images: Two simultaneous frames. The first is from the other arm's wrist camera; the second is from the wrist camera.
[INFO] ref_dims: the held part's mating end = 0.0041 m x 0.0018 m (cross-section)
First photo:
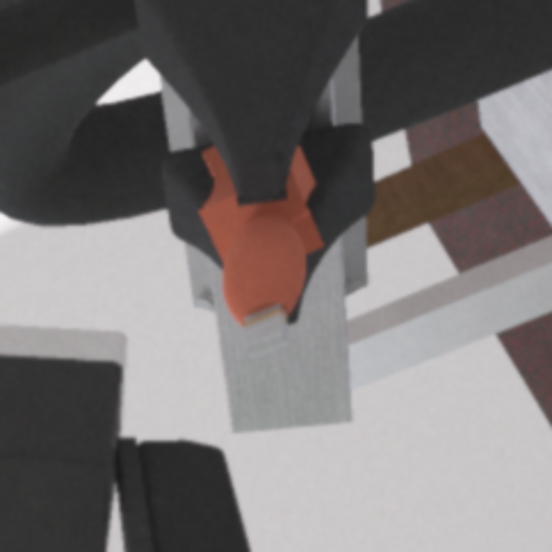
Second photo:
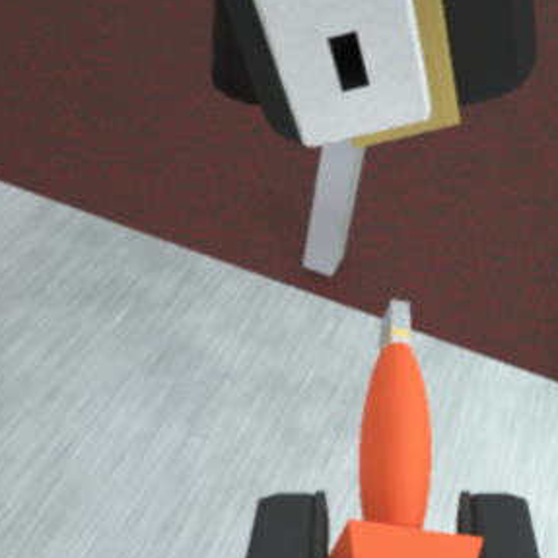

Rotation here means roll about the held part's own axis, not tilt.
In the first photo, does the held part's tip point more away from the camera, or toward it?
Toward

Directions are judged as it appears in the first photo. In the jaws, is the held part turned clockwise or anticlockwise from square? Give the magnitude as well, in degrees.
Anticlockwise, 17°

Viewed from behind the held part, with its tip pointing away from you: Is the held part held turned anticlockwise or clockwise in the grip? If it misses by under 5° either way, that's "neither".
Clockwise

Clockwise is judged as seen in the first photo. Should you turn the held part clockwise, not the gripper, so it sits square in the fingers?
Yes
